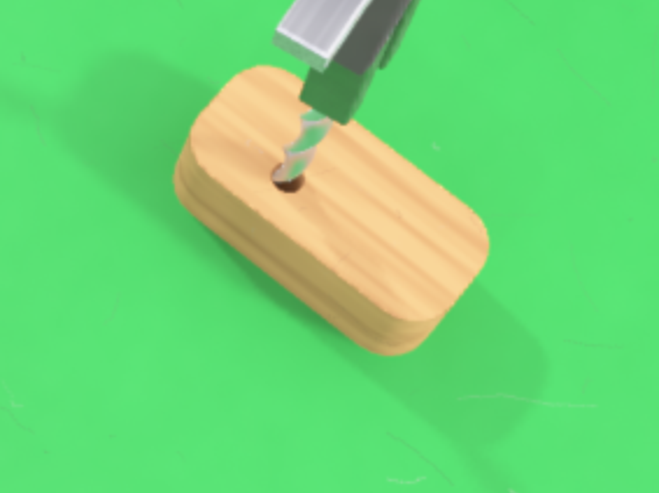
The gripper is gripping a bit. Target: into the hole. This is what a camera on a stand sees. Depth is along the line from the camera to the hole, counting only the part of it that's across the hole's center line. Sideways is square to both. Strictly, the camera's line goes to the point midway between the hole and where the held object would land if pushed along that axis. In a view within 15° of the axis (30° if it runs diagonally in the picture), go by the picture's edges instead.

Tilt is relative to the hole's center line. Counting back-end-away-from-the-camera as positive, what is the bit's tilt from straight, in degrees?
-4.6 degrees
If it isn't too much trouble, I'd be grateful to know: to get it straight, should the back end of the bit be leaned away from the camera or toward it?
Away
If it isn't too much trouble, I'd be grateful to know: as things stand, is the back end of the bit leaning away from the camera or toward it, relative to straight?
Toward
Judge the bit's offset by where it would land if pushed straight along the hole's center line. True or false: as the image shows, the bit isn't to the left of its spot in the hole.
False
